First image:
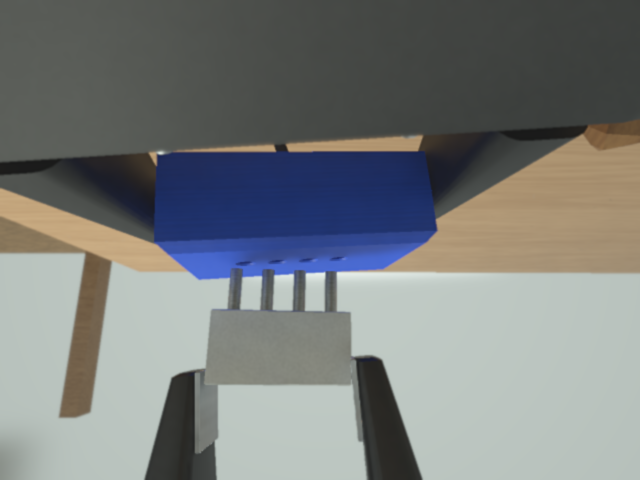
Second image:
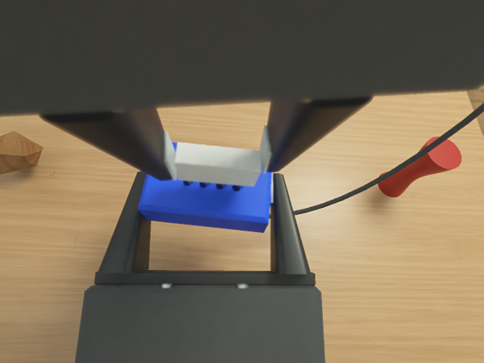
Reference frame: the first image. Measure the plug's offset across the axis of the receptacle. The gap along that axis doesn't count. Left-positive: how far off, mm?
2.3 mm
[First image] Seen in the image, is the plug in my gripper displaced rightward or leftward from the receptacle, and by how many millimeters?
Leftward, 2.3 mm
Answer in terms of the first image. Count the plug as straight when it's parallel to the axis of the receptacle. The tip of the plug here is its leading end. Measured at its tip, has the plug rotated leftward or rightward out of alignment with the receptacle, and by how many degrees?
Rightward, 6°
